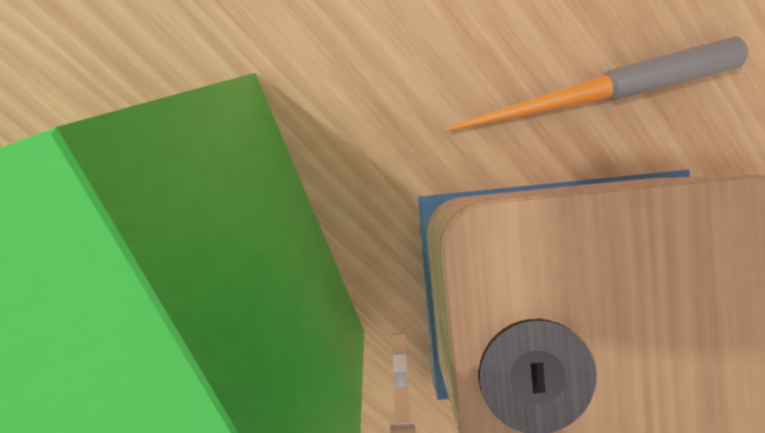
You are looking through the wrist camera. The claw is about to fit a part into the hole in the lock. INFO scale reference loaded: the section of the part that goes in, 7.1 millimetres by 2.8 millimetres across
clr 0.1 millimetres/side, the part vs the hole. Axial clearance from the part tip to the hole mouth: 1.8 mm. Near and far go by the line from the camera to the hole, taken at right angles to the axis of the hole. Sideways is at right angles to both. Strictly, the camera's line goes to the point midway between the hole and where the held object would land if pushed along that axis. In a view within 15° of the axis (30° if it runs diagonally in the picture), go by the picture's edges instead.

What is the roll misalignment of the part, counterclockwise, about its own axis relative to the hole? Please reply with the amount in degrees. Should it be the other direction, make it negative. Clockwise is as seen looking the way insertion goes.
-3
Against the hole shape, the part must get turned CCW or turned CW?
CCW
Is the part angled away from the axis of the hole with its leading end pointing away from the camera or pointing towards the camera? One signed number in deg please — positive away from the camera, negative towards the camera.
-20
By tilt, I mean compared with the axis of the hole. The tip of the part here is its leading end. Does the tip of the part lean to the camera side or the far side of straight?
It leans to the camera side, by 20°.
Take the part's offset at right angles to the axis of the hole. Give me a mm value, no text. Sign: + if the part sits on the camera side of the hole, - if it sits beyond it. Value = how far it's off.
23.1
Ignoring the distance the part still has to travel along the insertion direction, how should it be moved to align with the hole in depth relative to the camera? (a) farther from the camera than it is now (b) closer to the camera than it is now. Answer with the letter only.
a
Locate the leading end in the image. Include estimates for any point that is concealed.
(398, 336)
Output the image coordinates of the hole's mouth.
(537, 377)
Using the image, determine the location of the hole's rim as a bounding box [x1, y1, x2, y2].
[530, 362, 545, 393]
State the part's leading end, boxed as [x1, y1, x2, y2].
[392, 332, 405, 340]
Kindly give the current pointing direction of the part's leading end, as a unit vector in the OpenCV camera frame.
[0.01, -0.41, 0.91]
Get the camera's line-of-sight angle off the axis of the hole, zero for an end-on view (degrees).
28°
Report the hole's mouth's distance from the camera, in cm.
12.0 cm
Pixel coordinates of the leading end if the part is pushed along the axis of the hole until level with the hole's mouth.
(398, 334)
